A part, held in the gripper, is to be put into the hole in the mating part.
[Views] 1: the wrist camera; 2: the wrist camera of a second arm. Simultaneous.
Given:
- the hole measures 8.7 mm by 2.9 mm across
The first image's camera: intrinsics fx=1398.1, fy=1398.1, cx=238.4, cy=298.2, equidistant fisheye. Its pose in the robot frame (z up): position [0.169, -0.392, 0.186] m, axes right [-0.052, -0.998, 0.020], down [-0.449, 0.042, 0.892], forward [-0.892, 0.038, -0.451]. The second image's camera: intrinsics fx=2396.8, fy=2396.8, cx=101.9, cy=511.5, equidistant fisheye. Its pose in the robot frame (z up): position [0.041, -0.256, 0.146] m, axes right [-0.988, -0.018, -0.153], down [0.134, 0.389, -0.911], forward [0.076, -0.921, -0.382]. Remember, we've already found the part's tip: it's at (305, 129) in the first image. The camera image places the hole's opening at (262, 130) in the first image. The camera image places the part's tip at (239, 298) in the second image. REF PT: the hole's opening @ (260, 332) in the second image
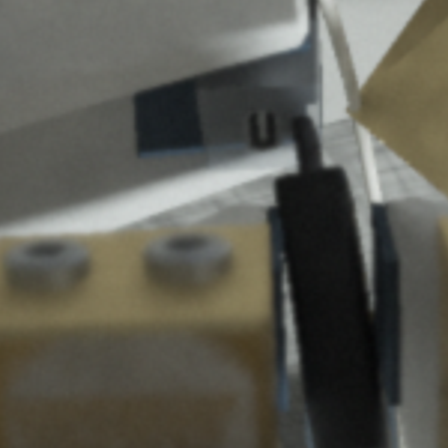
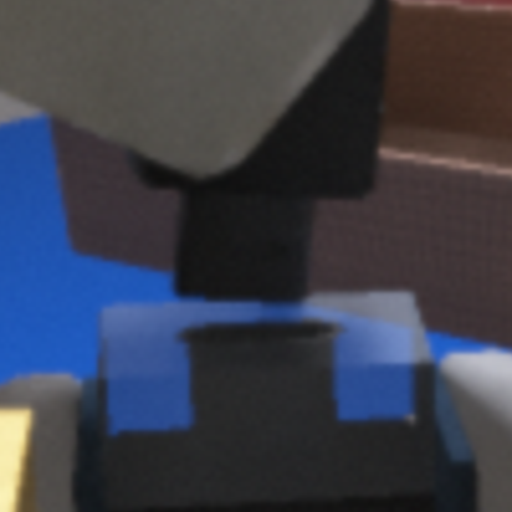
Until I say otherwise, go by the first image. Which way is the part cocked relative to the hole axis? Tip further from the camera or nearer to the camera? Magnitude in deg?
nearer, 7°

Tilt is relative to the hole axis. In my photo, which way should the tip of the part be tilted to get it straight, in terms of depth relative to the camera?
Away from the camera

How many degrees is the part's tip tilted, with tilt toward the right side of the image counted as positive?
-6°

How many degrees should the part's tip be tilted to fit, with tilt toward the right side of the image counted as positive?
6°

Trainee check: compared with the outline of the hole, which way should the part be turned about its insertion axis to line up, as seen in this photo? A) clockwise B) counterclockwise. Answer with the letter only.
A

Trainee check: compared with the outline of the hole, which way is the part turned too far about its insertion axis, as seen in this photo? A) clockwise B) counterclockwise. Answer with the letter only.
B

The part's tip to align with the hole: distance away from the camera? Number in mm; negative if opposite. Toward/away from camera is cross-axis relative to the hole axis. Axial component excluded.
1

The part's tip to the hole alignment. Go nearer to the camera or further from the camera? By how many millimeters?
further, 1 mm

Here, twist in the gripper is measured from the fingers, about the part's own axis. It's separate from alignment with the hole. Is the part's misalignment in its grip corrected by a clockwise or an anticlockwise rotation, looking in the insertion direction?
Clockwise

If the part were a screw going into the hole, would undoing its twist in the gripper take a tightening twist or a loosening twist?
It would take a tightening twist of 7 degrees.
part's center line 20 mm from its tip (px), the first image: (333, 306)
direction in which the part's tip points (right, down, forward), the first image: [-0.13, -0.96, 0.25]
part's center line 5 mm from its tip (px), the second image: (245, 217)
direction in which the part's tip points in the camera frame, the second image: [-0.07, 0.95, 0.29]
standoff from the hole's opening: 1 mm
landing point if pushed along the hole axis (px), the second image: (239, 309)
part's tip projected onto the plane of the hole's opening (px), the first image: (304, 123)

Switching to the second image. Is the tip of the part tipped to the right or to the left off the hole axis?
left

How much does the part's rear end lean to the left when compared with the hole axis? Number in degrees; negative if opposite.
-7
